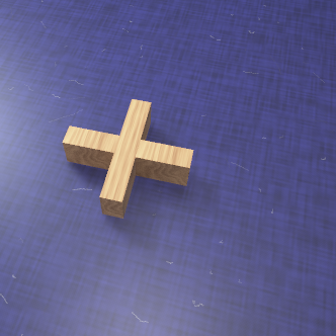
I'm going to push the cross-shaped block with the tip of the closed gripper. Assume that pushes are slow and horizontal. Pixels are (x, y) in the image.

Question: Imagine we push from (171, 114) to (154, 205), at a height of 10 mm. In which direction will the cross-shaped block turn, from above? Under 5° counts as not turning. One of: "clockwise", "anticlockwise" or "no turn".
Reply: clockwise
